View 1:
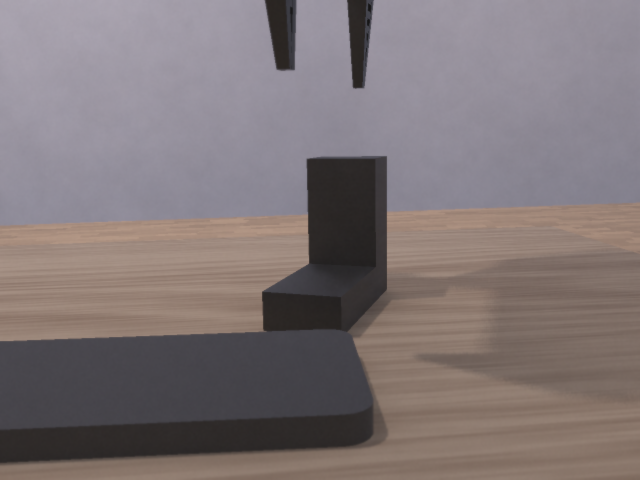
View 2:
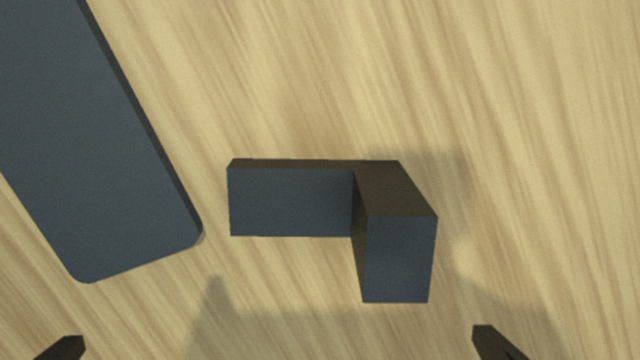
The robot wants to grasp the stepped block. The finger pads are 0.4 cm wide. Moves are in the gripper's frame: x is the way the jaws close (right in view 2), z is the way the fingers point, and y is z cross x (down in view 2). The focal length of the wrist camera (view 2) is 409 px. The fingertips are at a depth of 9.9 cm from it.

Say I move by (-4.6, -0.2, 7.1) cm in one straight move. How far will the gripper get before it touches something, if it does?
About 3.7 cm

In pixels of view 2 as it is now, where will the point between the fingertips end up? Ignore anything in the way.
(180, 214)

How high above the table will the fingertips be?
2.1 cm
